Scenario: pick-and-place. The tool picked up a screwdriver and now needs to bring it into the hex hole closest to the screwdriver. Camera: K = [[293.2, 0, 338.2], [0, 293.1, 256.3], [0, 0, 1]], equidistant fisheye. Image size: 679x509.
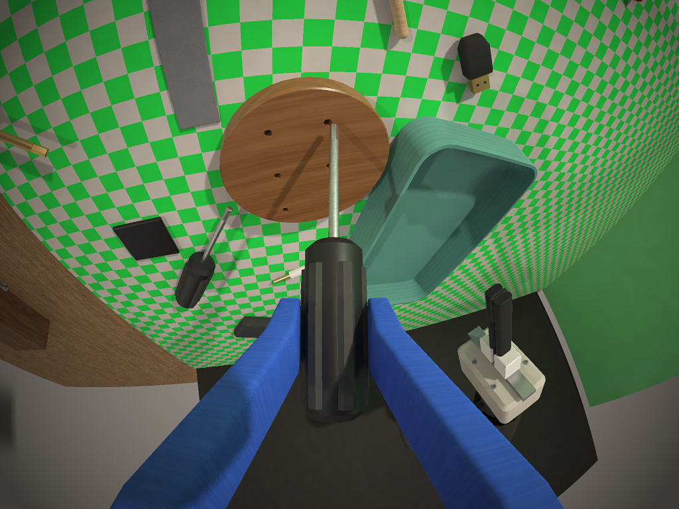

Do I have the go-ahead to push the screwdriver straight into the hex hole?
Not yet. Swing the screwdriver's back end 17° right and 10° towards the camera, pivoting on its tip. Shift the screwdriver 2.1 mm left. Then guide it straight in.

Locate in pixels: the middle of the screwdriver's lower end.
(333, 125)

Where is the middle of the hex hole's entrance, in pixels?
(327, 123)

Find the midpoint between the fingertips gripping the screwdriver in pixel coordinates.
(334, 321)

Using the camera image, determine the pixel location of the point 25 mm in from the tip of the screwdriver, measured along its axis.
(333, 168)

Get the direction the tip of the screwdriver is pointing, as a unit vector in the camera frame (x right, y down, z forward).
[-0.01, -0.95, 0.30]

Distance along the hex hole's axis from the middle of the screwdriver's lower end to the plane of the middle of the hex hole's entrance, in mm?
4.5 mm

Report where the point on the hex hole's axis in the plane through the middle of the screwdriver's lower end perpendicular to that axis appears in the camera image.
(329, 127)

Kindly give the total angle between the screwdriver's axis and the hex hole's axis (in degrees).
20
